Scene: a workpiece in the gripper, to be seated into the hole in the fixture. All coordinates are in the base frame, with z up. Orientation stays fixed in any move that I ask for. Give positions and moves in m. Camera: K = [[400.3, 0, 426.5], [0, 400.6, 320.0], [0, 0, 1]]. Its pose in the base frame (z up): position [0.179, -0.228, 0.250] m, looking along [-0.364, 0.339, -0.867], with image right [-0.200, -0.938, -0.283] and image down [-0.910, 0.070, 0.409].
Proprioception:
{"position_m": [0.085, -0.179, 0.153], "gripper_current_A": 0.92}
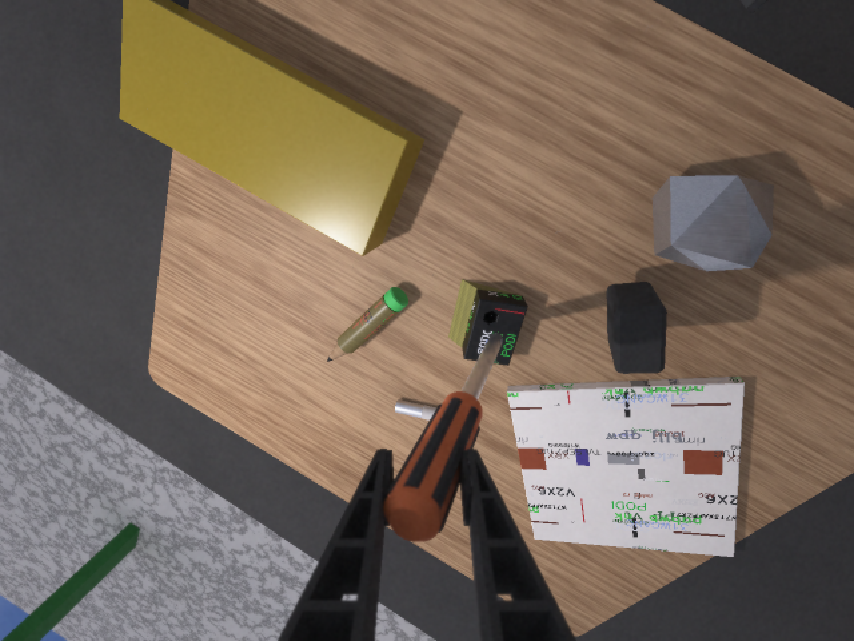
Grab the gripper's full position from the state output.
[0.085, -0.179, 0.153]
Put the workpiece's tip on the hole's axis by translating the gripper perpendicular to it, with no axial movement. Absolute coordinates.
[0.095, -0.178, 0.154]
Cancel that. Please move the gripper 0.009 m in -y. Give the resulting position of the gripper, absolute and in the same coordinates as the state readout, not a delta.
[0.085, -0.188, 0.153]
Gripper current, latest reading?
0.92 A
